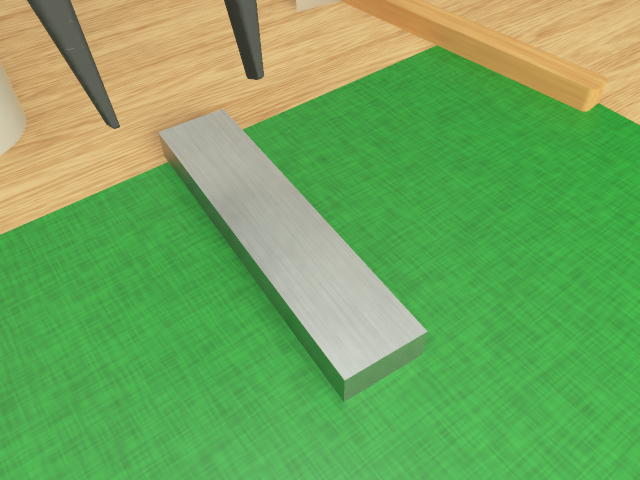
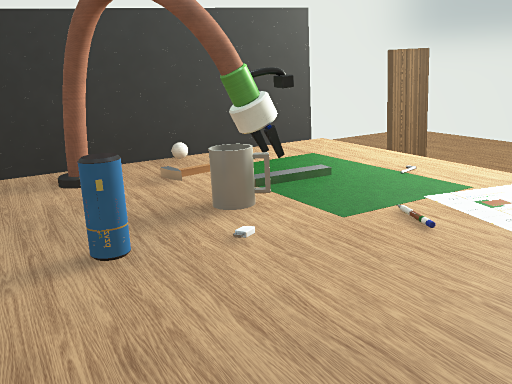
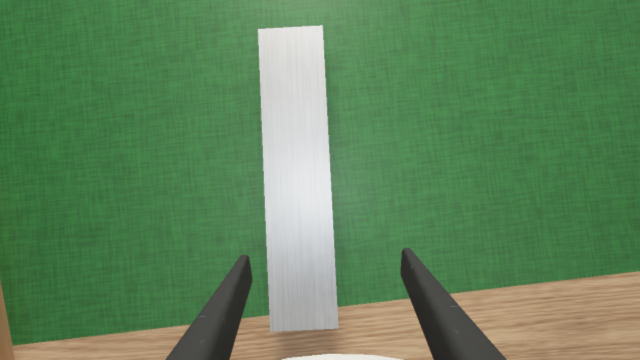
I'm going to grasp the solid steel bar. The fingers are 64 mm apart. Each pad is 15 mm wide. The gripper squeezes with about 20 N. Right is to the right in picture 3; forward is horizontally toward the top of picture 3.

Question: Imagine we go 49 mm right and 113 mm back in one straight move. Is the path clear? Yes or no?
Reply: No
